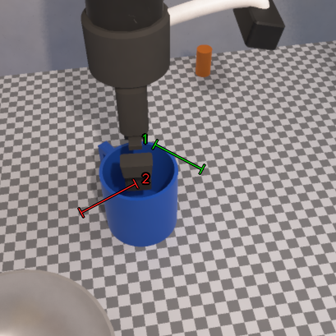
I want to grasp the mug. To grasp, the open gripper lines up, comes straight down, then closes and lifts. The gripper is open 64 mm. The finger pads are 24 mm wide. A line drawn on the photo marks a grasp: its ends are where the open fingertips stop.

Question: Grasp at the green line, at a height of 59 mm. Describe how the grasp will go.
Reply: The fingers miss it, and close on air.
